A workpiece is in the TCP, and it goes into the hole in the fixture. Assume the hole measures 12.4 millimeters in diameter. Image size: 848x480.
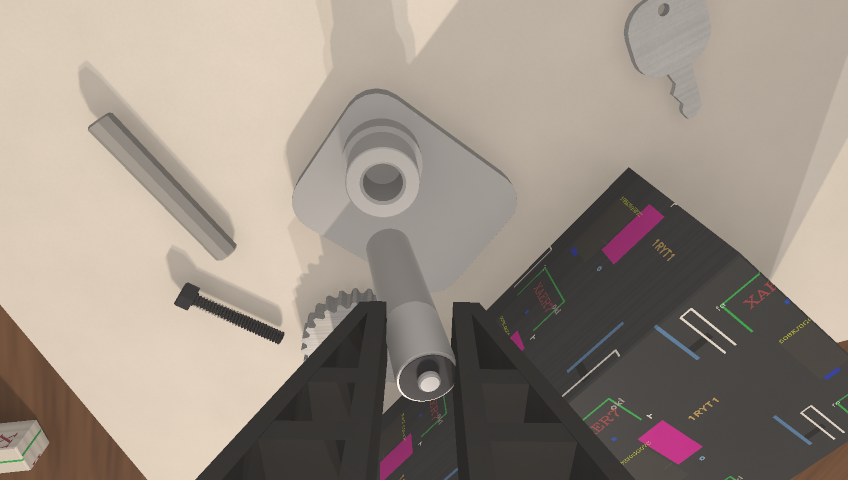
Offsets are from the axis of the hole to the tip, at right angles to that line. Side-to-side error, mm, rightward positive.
1 mm
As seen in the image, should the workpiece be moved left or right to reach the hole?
Left
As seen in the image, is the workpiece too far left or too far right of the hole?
Too far right
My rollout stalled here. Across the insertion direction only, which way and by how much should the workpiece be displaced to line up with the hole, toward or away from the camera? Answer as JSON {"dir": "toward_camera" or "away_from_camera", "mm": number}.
{"dir": "away_from_camera", "mm": 1}
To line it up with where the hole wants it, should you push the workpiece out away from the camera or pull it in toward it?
Push out
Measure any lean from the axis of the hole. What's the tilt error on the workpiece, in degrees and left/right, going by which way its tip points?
7° left
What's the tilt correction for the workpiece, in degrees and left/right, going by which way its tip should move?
7° right
